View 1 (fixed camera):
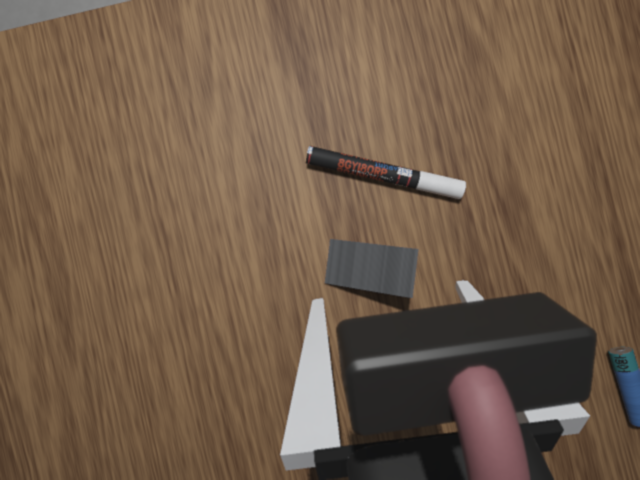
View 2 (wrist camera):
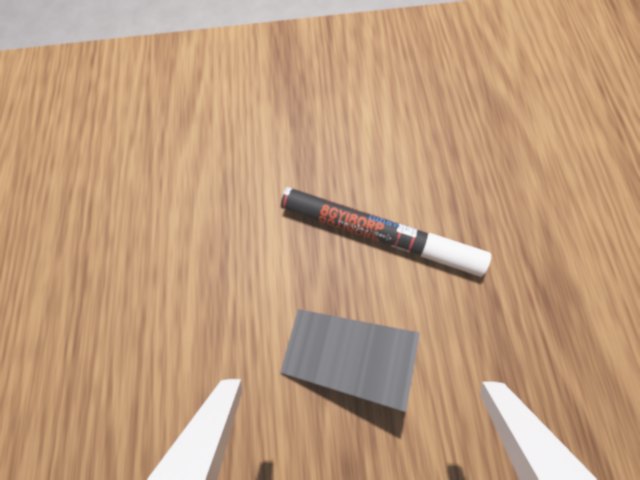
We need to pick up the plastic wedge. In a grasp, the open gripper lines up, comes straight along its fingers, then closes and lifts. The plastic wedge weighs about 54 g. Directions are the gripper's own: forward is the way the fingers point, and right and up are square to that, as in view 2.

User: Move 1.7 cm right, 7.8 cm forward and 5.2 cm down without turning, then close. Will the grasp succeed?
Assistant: No

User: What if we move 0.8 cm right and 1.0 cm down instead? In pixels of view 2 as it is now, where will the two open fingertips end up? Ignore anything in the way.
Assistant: [264, 406] and [498, 409]

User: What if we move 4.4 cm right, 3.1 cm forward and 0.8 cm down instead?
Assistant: [353, 350] and [551, 352]

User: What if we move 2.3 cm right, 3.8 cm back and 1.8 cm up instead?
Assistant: [287, 436] and [635, 441]

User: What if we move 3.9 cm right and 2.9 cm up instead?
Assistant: [344, 320] and [609, 321]
